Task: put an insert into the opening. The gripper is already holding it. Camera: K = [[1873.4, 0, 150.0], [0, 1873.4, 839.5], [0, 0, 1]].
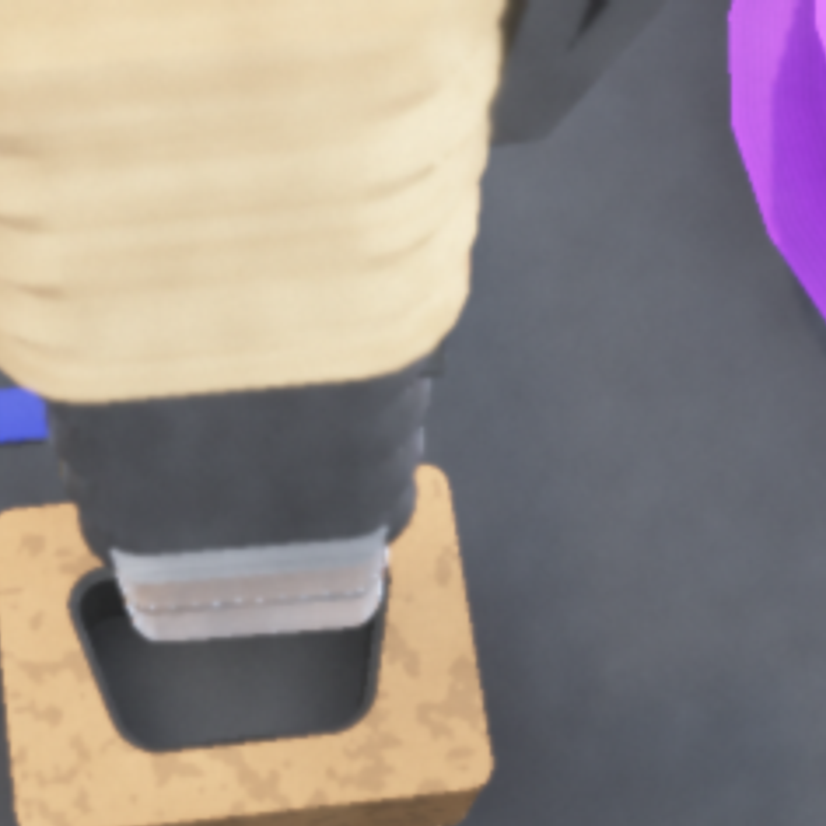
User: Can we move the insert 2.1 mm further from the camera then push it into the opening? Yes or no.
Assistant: No. That move goes the wrong way. Swing the insert's top 4 degrees to the right, pivoting on its tip. Twist it 3 degrees anticlockwise, as seen from its top. Shift the insert 2.1 mm nearer to the camera. Then slide it straight in.

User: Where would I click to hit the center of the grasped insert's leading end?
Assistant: [251, 556]

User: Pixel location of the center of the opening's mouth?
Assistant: [236, 646]

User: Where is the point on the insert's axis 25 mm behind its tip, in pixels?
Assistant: [237, 424]

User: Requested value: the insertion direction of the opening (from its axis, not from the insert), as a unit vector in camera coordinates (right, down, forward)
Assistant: [0.02, 0.23, 0.97]

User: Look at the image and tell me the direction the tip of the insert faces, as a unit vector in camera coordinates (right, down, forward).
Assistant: [0.09, 0.22, 0.97]

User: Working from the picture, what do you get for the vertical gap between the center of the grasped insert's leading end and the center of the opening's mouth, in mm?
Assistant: 16.5

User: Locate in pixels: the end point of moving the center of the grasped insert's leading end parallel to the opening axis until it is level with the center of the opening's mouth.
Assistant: [246, 624]

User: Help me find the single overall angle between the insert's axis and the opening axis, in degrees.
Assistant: 4
